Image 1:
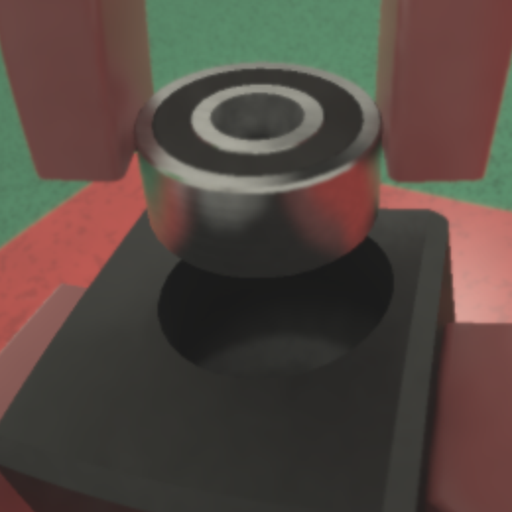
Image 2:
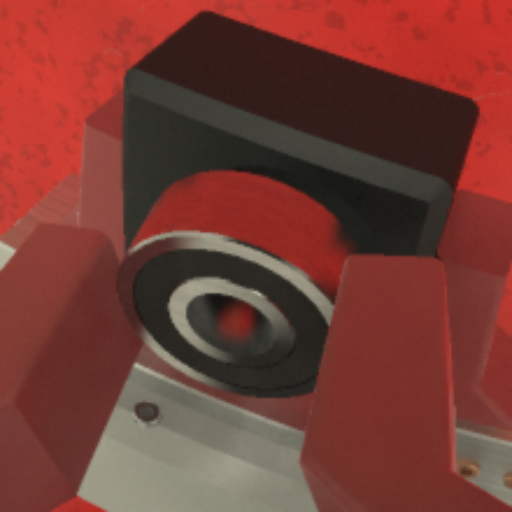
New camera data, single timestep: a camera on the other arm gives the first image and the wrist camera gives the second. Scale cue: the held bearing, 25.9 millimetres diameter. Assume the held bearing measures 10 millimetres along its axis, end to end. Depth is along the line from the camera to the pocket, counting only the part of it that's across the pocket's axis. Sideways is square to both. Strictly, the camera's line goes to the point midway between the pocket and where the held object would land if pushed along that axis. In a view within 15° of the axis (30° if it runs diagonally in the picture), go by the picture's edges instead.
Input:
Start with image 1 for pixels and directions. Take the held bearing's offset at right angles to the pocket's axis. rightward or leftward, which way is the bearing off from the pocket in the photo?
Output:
rightward
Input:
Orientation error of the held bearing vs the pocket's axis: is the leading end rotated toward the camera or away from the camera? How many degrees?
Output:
4.3° away
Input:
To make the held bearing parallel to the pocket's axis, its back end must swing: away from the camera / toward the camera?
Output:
away
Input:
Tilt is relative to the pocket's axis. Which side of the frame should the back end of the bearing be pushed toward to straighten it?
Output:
Left
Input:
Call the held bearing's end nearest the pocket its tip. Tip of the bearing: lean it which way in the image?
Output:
Right
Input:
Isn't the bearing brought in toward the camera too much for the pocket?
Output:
No
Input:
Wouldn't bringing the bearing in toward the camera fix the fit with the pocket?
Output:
Yes
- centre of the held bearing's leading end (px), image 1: (263, 196)
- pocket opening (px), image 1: (273, 286)
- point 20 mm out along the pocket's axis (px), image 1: (234, 124)
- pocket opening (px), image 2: (284, 254)
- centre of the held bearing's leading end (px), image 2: (254, 261)
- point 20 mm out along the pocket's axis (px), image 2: (221, 366)
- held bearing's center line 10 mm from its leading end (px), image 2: (230, 324)
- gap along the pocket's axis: 8 mm
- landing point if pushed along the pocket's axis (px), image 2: (279, 219)
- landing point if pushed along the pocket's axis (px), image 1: (276, 254)
